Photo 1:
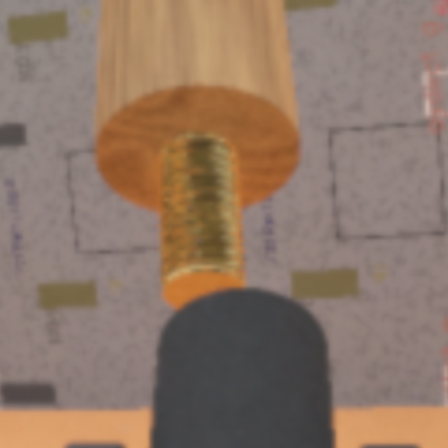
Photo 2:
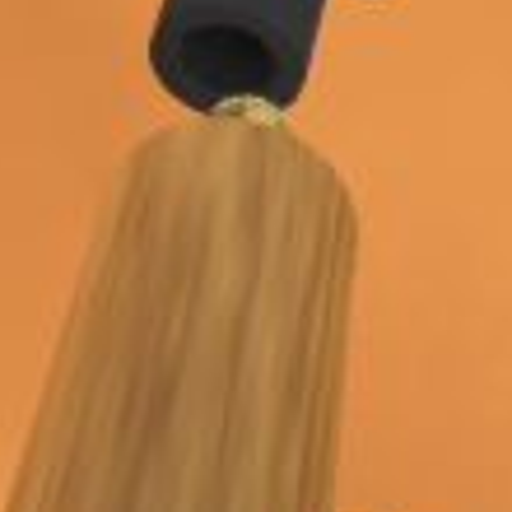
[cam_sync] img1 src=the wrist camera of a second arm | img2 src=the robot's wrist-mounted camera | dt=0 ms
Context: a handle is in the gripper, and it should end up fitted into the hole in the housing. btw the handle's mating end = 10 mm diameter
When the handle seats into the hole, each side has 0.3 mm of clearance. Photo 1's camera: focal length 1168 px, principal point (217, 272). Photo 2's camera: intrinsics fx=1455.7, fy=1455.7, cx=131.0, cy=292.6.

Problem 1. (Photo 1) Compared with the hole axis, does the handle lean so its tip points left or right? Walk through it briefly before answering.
Tip at (203, 293)
30 mm back along its center line: (195, 95)
If it were straight, that would be at (210, 151)
The difference has a component of 14.8 px left
At about 7.63 px/mm, that's 14.8 / 7.63 = 1.9 mm
Its rear end leans asin(1.9 / 30) = 4° that way, so its tip points right
=> Right

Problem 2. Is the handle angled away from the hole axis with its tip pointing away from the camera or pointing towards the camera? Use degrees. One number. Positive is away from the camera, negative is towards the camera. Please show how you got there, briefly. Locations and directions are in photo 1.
Tip at (203, 293)
30 mm back along its center line: (195, 95)
If it were straight, that would be at (210, 151)
The difference has a component of 62.0 px towards the camera
At about 6.59 px/mm, that's 62.0 / 6.59 = 9.4 mm
Its rear end leans asin(9.4 / 30) = 18° that way, so its tip points away from the camera
=> 18
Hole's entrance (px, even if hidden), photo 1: (242, 351)
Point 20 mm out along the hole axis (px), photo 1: (243, 240)
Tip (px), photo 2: (247, 134)
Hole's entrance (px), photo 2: (225, 66)
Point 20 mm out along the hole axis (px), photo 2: (186, 196)
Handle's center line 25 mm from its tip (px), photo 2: (222, 259)
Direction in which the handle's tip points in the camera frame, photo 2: [0.16, -0.57, 0.81]
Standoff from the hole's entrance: 9.6 mm
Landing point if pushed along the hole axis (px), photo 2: (264, 73)
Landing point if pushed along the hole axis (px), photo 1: (201, 349)

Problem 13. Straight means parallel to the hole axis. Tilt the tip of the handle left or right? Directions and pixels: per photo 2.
Right

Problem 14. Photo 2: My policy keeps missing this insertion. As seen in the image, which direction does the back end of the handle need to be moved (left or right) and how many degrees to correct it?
Left, 2 degrees
